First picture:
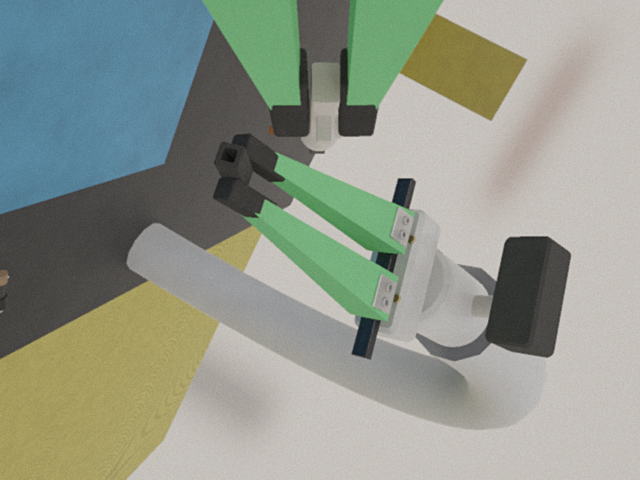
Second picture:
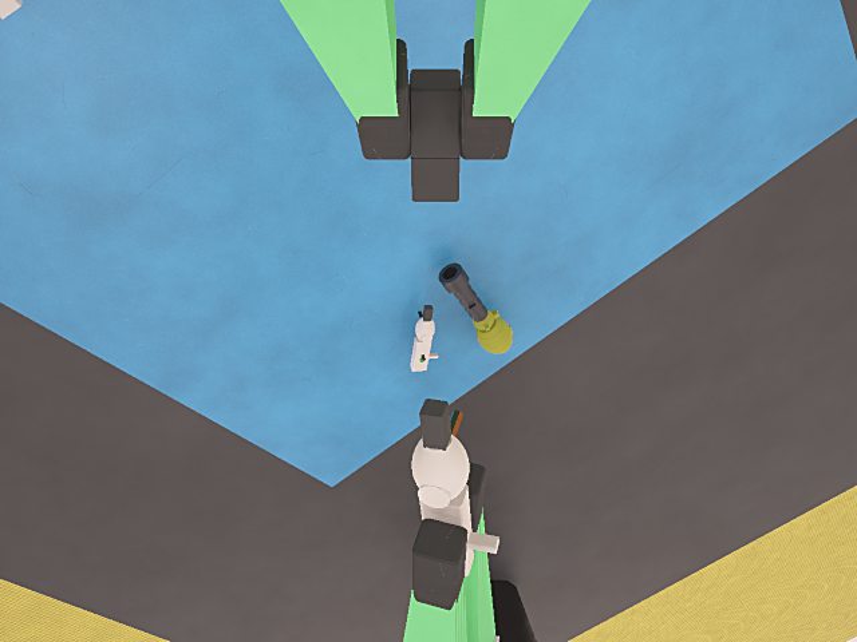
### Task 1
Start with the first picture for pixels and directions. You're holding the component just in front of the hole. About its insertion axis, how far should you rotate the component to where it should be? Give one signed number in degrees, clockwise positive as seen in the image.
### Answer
+16.0°

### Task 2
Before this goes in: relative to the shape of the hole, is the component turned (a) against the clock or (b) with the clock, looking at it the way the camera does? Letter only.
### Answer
a

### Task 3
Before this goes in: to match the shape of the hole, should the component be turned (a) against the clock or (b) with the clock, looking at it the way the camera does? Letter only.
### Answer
b

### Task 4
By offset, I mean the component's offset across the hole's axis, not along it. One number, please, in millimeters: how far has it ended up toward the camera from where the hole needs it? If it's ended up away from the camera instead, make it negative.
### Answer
+17.0 mm

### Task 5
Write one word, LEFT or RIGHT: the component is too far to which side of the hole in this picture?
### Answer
RIGHT

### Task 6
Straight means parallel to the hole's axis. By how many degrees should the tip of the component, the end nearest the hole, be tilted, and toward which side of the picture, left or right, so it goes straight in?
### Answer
1.7° to the right

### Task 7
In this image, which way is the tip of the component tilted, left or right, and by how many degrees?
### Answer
Left, 1.7 degrees

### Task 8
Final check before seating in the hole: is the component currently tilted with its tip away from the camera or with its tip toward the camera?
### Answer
It is tilted with its tip 6.7° away from the camera.

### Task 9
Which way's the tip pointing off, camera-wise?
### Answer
Away from the camera.

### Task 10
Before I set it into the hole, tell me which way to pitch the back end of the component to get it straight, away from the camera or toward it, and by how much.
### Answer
Away from the camera by 6.7°
